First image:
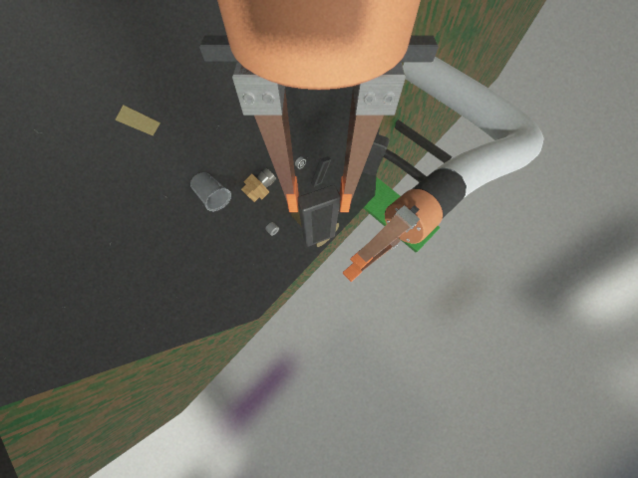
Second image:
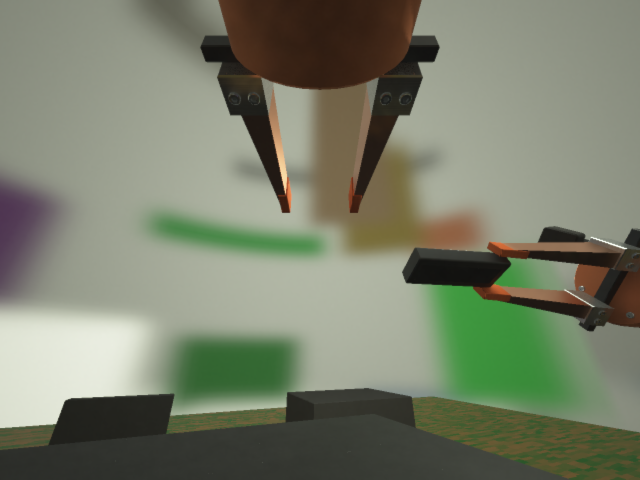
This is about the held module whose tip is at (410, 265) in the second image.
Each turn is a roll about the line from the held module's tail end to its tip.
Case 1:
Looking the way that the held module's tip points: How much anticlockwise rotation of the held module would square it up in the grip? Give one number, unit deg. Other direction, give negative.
-22
